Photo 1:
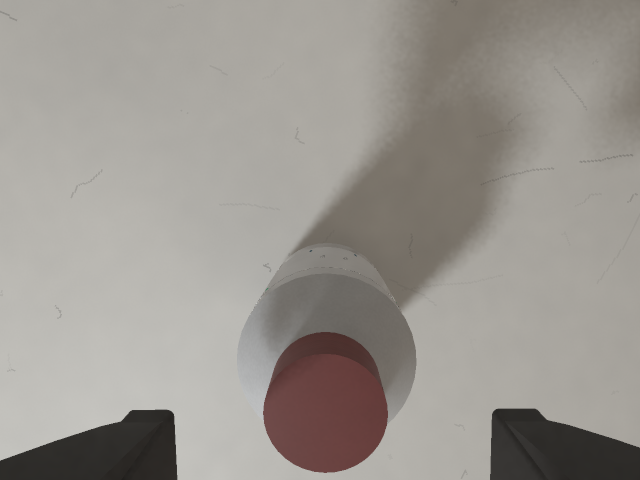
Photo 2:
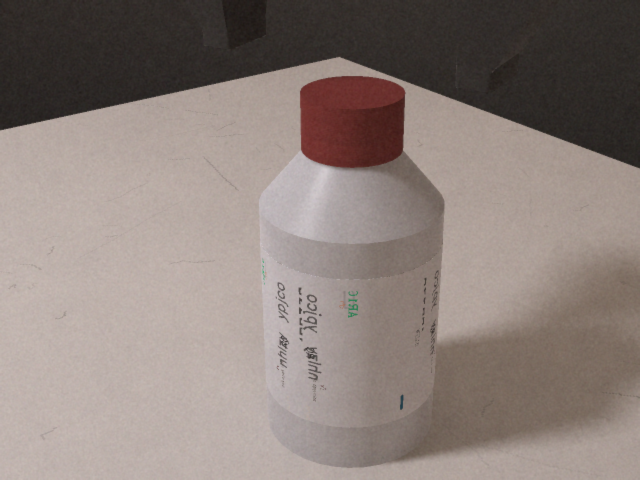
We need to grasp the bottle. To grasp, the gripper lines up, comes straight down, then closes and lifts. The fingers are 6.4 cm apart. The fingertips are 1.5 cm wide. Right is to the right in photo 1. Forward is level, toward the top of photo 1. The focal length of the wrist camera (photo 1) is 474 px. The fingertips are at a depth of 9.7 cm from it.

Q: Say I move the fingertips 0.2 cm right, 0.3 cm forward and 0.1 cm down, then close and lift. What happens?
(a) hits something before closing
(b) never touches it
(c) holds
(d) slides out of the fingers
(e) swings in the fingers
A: b

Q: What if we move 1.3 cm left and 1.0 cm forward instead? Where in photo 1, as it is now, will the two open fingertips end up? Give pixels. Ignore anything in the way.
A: [112, 402] and [427, 400]
